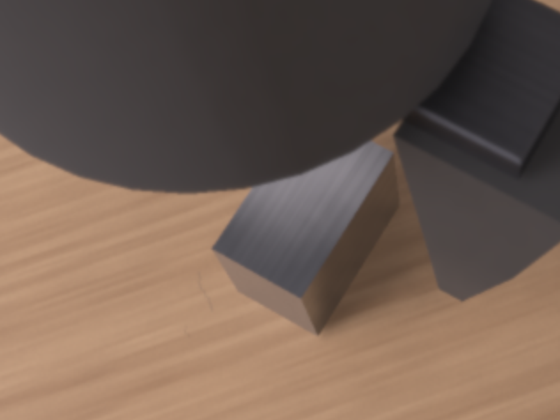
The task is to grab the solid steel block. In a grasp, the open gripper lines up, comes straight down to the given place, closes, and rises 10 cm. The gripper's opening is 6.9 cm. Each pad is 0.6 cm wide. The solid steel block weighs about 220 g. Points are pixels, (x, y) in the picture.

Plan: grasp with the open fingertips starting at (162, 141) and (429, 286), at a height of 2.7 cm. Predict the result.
It's held firmly, and lifts cleanly.
